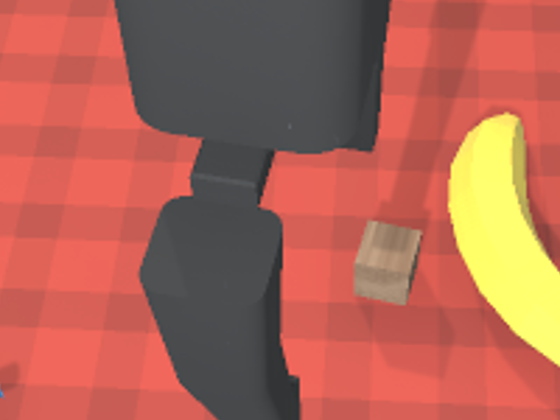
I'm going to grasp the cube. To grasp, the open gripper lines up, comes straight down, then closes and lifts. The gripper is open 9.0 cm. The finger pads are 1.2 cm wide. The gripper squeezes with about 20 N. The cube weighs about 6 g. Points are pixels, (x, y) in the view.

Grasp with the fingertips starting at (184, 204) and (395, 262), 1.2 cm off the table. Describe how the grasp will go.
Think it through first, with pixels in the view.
Way in: a finger hits the cube at (401, 237).
Answer: A finger hits the cube on the way in.
